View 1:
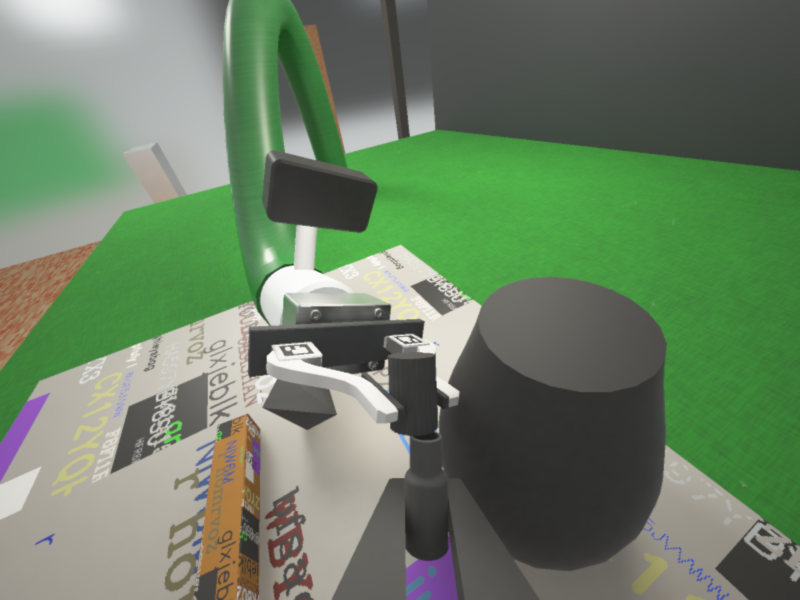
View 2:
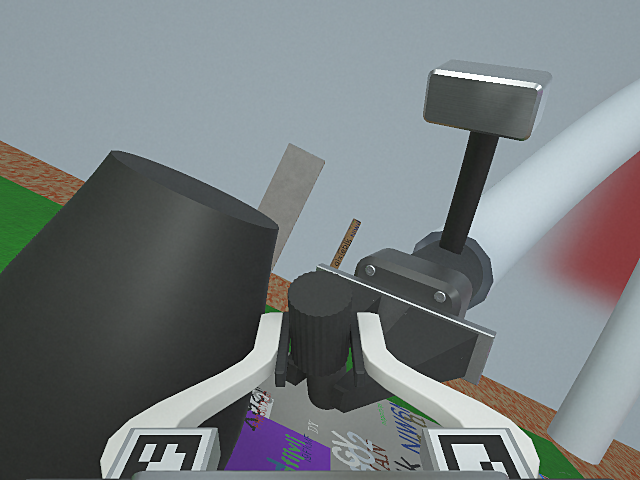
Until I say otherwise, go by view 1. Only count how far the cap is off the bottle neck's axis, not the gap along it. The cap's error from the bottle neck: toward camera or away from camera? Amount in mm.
Away from camera, 7.0 mm.
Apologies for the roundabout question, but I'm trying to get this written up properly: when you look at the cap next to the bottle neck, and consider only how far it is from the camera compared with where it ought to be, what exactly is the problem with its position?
It's too far from the camera
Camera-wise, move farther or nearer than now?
Nearer
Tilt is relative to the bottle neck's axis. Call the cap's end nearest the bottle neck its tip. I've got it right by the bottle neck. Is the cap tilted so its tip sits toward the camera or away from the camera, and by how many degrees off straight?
Tip away from the camera, 2.3°
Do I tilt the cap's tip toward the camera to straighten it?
Yes.
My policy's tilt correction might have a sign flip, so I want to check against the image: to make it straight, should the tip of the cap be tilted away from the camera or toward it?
The tip should be tilted toward the camera.
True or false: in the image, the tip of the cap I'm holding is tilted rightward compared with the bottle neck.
True
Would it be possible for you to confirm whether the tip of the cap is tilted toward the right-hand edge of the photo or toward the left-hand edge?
It is tilted toward the right-hand edge.
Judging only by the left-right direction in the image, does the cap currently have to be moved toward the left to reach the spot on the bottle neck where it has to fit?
No
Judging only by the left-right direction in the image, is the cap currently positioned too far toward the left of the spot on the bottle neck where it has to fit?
Yes
